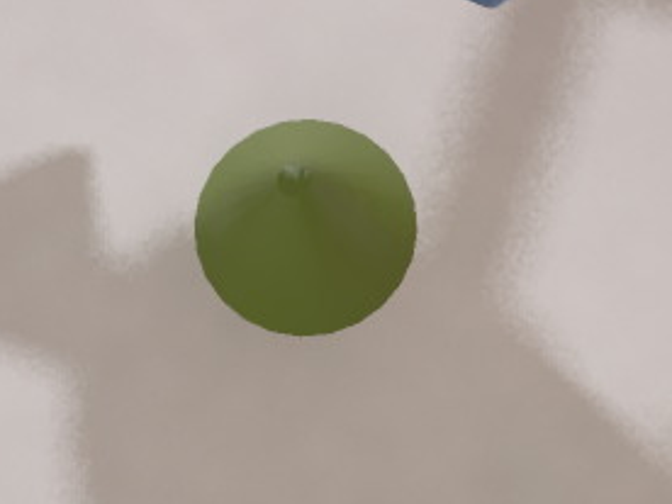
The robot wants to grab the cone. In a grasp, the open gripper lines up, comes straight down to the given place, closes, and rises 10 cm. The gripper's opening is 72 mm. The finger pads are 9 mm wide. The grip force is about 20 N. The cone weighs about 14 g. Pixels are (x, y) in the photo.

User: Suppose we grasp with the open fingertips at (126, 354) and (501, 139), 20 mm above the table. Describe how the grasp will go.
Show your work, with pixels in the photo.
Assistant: Way in: clear.
The fingers overlap it by 8 mm from their tips.
They meet a corner or a slope.
That's too steep for friction to hold.
Answer: It slips out as the fingers close.
